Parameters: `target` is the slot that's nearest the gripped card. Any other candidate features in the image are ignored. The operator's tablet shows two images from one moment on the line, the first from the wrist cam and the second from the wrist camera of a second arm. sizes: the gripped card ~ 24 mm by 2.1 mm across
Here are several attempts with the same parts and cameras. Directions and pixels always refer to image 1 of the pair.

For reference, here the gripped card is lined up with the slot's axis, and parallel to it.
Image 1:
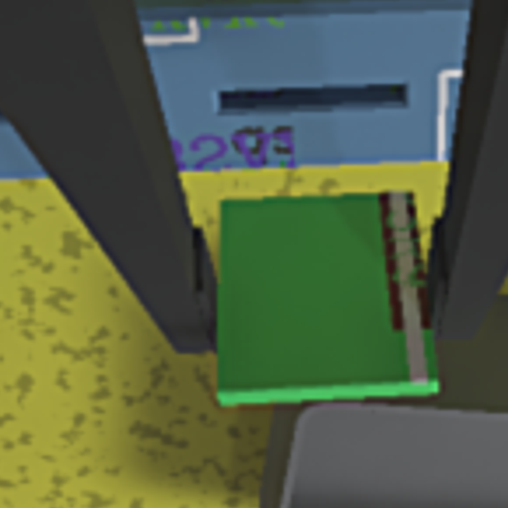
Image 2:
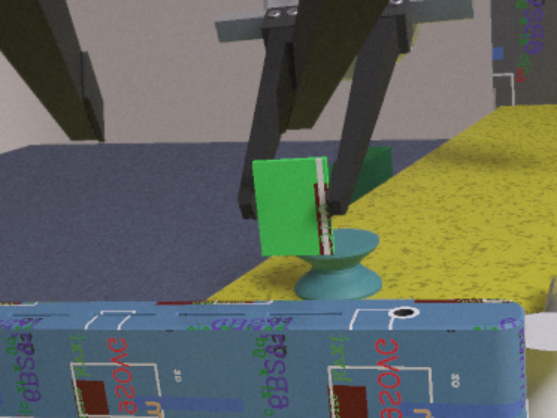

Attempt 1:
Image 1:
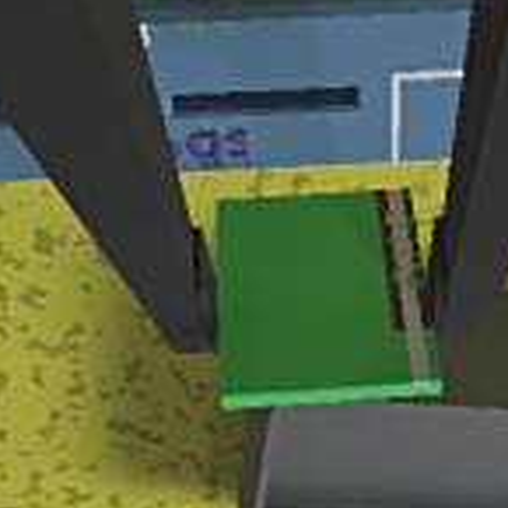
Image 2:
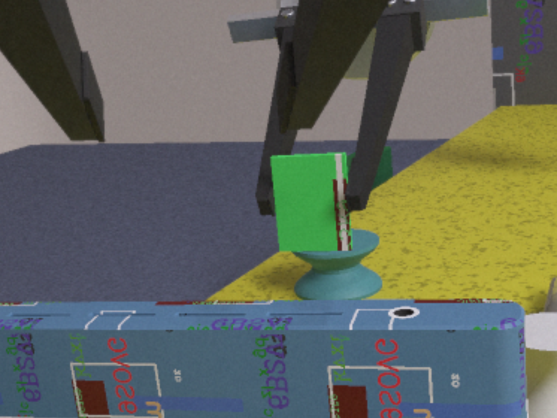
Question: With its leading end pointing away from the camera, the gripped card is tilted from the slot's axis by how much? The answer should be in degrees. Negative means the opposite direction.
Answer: -1

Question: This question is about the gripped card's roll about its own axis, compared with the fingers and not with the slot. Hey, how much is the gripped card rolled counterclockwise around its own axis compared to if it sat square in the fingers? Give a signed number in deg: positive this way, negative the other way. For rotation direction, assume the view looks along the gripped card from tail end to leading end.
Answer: 0

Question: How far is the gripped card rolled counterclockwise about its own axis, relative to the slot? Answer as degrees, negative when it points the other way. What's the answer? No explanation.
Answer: 0

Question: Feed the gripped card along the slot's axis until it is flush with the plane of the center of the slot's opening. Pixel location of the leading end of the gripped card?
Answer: (306, 92)

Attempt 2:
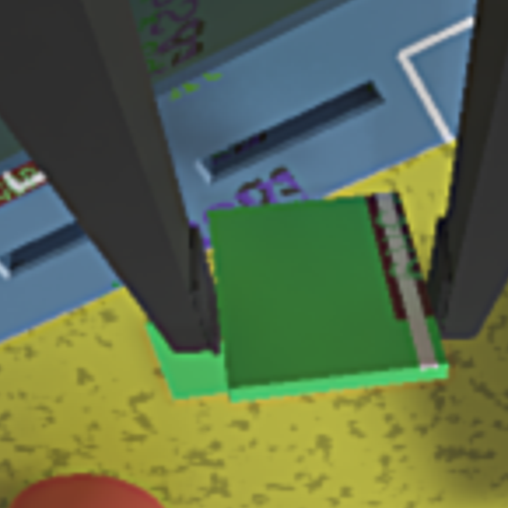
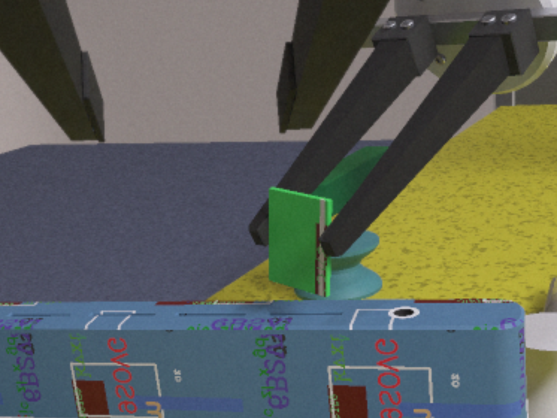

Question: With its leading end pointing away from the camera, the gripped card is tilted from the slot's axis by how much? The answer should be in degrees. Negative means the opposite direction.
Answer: 3

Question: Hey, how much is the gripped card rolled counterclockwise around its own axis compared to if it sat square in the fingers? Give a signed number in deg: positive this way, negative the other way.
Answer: 0

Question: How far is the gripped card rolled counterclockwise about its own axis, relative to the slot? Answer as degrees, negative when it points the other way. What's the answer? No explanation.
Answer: -26

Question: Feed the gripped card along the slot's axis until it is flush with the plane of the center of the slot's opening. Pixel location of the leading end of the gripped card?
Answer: (302, 154)

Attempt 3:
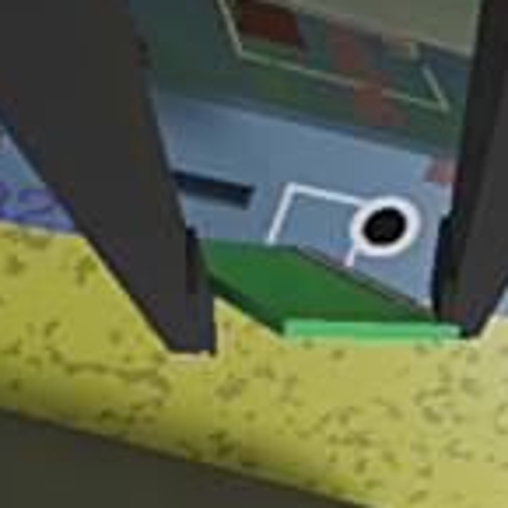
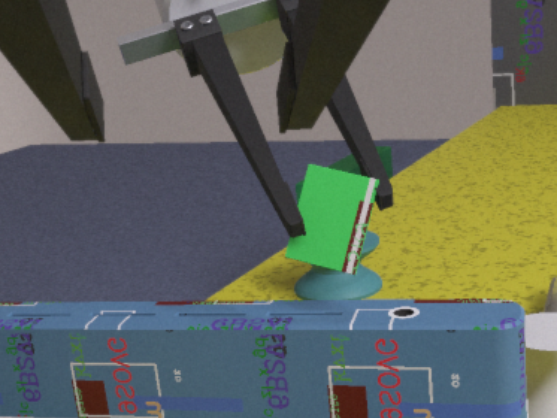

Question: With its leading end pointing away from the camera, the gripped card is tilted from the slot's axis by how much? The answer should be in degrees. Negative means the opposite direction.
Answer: 12

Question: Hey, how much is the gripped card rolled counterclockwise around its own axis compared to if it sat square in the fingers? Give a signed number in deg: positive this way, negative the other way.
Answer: -17

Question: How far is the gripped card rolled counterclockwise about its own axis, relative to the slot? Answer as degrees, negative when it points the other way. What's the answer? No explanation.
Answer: 0

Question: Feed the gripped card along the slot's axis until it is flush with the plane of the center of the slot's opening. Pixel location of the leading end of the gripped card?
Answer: (209, 179)

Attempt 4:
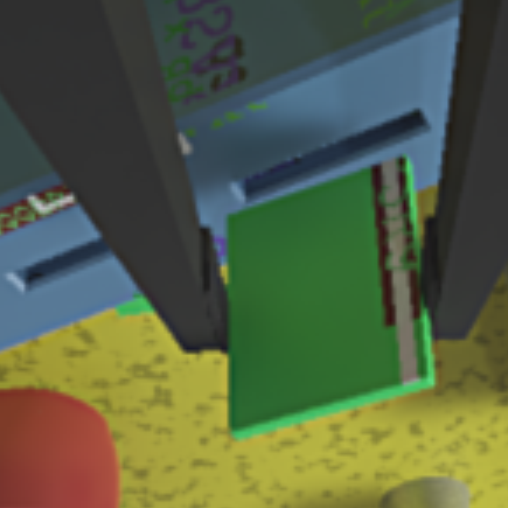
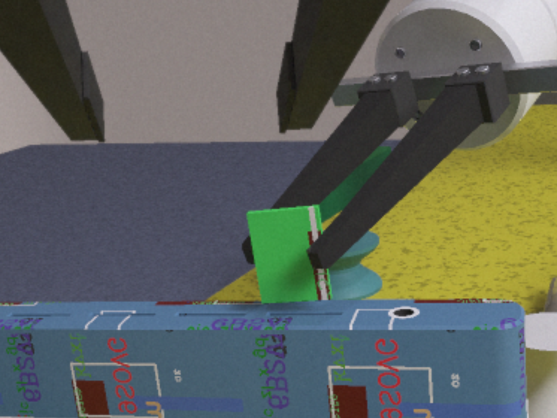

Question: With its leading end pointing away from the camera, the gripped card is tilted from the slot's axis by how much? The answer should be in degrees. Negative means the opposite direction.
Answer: -1

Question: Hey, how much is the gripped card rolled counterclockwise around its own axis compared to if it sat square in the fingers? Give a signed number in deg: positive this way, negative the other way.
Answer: 22

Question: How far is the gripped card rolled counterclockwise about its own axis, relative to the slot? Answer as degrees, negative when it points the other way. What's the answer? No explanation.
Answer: -1

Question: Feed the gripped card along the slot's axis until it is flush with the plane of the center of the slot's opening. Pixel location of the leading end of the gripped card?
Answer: (313, 163)
